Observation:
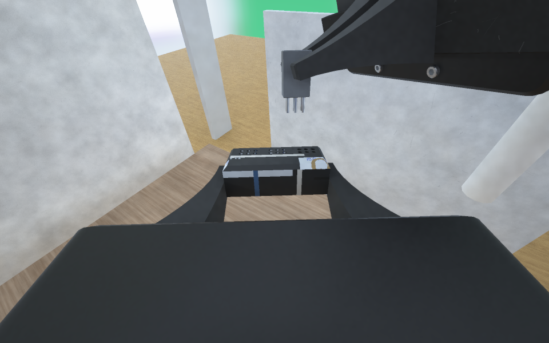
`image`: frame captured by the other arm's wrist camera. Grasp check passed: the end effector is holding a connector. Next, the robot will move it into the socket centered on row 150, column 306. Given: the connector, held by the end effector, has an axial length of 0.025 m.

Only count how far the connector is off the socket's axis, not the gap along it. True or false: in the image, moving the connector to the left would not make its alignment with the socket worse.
False
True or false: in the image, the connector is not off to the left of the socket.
False
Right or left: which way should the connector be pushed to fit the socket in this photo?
It should be pushed to the right.
